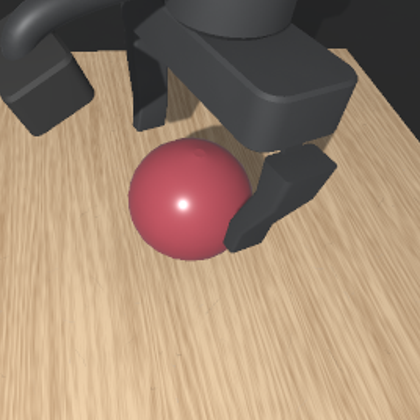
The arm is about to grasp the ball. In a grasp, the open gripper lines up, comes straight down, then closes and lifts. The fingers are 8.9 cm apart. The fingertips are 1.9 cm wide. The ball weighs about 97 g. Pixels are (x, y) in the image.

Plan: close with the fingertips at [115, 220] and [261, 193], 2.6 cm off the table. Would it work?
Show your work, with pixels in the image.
Way in: clear.
The fingers overlap it by 4.2 cm from their tips.
Width at the pads: 6.7 cm
Once gripped, the pads press on it head-on.
Weight: about 97 g
Center of mass: [189, 199], 0.1 cm horizontally from the middle of where it's gripped
The pads can hold that.
Answer: Yes.
